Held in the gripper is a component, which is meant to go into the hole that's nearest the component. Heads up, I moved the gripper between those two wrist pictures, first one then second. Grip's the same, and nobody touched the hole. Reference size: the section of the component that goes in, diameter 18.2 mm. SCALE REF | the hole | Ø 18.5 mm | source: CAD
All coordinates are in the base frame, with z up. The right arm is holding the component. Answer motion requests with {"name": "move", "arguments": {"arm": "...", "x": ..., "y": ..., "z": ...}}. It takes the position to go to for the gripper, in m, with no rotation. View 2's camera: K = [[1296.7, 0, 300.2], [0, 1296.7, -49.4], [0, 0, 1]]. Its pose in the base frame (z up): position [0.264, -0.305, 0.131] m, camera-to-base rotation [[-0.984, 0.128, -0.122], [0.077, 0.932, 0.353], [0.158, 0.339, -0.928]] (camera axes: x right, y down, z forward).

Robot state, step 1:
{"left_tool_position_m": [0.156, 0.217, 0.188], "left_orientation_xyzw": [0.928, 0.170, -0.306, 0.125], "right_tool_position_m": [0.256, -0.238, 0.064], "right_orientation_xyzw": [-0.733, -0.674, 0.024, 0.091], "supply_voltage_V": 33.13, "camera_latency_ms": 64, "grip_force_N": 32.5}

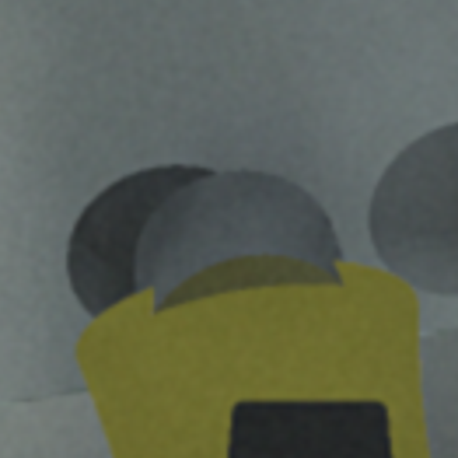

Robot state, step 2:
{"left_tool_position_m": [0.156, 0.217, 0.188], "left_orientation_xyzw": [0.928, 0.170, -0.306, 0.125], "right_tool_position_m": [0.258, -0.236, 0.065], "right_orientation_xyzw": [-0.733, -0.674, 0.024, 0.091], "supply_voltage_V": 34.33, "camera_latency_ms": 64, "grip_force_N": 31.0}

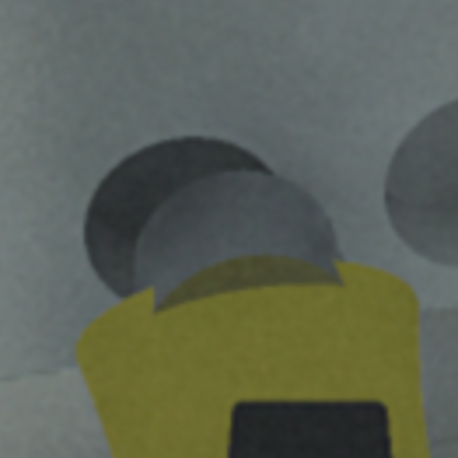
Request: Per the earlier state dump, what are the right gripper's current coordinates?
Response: [0.258, -0.236, 0.065]

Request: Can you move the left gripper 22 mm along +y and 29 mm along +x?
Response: {"name": "move", "arguments": {"arm": "left", "x": 0.185, "y": 0.239, "z": 0.188}}
